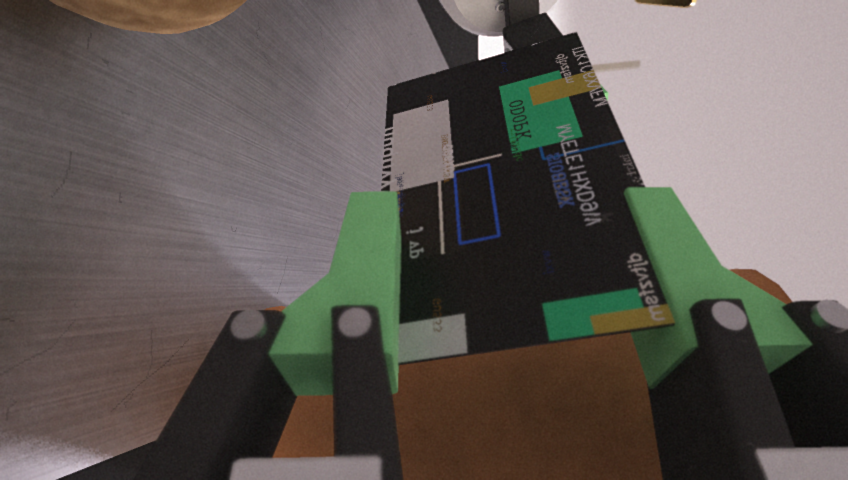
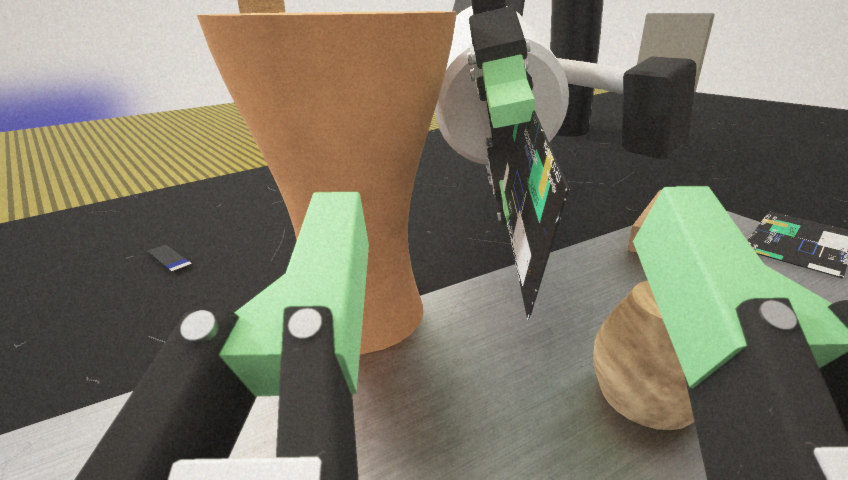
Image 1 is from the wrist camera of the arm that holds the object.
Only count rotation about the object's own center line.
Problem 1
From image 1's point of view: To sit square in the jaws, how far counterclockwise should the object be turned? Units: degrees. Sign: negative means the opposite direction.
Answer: -17.0

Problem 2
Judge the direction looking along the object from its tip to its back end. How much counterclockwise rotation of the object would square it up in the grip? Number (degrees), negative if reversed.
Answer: 17.0
